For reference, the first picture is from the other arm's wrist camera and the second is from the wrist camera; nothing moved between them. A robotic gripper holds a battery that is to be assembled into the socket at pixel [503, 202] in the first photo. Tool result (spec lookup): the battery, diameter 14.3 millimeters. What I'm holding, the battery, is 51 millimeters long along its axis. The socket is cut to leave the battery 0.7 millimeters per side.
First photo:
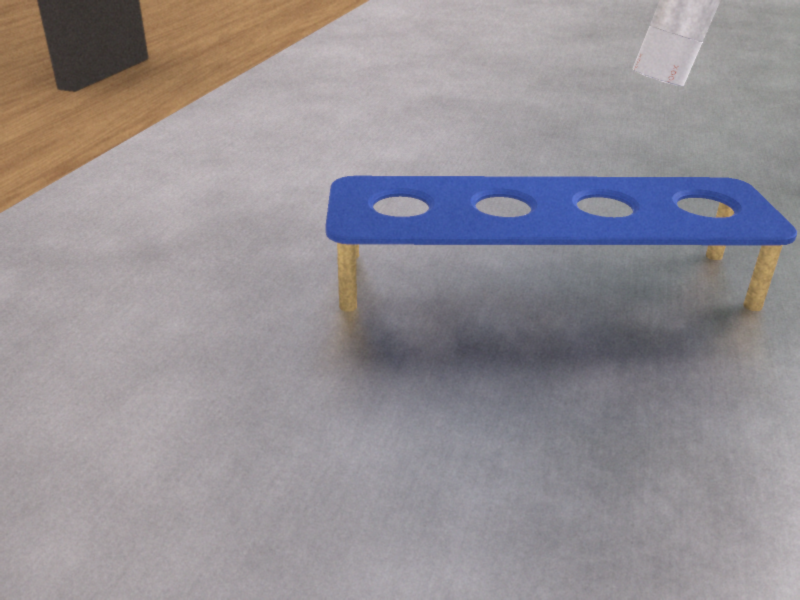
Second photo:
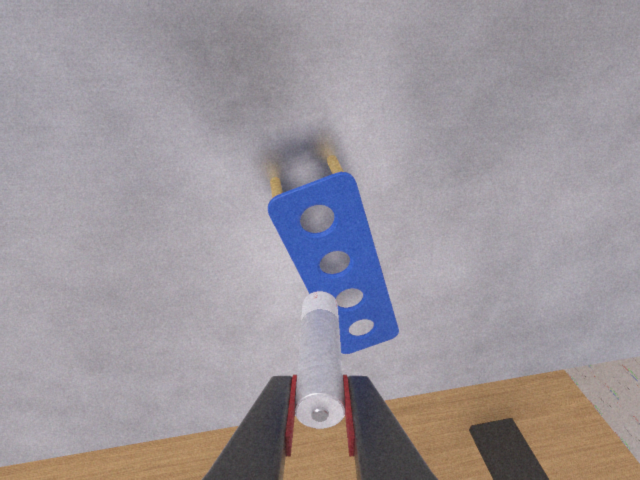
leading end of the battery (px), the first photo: [657, 78]
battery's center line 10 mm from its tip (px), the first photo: [673, 40]
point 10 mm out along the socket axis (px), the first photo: [507, 168]
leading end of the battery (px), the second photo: [320, 305]
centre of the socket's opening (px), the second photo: [350, 300]
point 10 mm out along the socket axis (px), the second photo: [354, 314]
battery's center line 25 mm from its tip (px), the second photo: [320, 349]
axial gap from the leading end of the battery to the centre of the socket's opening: 32.0 mm
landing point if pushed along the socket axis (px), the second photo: [308, 255]
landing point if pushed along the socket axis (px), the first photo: [635, 187]
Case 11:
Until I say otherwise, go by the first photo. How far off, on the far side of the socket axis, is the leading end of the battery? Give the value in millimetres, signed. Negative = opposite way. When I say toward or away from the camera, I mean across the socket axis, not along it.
21.1
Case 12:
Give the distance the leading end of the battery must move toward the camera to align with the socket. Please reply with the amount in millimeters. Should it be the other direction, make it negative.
21.1
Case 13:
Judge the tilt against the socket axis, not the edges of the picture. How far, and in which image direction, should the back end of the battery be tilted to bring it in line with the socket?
13° to the left
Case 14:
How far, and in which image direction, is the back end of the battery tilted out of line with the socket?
13° to the right
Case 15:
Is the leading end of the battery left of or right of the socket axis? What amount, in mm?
36.1 mm right
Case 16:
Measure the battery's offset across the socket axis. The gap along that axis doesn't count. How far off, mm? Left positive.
-36.1 mm
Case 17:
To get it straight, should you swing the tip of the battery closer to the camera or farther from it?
farther
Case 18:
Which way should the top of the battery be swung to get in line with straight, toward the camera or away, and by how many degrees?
Toward the camera, 10°
